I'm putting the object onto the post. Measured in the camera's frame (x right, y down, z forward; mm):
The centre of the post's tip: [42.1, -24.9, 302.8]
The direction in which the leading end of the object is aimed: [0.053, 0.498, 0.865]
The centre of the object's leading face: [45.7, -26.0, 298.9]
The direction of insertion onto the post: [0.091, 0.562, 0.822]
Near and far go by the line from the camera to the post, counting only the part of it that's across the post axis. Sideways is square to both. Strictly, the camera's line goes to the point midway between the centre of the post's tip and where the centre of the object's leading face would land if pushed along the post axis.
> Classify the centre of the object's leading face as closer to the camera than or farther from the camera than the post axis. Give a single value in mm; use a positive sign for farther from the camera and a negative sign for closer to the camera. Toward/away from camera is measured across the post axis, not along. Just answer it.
-0.8
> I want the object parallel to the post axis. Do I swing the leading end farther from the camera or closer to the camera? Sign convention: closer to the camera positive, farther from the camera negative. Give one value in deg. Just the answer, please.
4
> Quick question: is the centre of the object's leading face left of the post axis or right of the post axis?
Right
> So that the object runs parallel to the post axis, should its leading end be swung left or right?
Right
